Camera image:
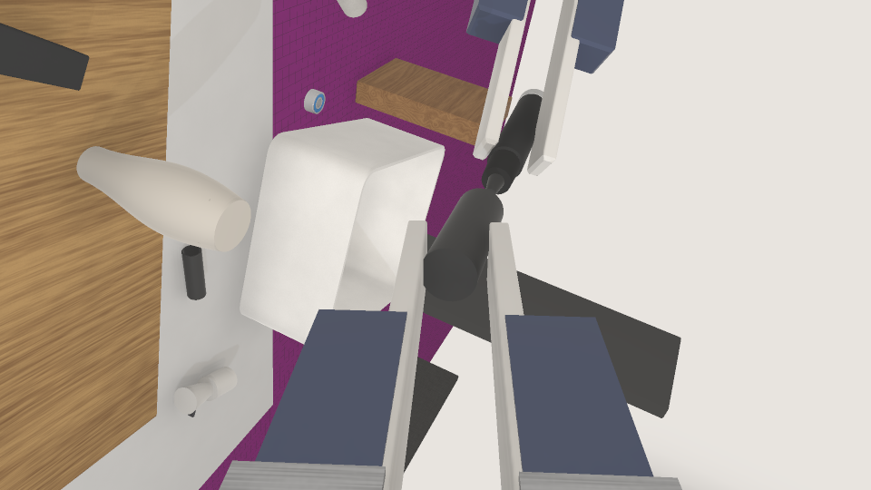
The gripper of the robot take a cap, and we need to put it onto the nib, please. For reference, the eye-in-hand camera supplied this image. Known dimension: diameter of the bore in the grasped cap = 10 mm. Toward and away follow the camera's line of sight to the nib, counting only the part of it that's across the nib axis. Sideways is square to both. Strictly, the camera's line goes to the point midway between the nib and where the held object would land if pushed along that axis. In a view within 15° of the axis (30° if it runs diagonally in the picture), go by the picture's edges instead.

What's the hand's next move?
Swing the cap's rear end 10 deg away from the camera, pivoting on its leading end. Then guide it straight on.
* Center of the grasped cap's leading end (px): [480, 210]
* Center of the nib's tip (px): [490, 193]
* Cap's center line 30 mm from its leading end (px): [455, 260]
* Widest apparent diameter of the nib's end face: 10 px
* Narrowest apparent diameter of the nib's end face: 9 px
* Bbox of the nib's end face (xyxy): [485, 188, 495, 197]
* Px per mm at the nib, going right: 3.8
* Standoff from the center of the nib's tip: 10 mm
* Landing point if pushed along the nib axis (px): [489, 192]
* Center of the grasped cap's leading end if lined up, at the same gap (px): [481, 211]
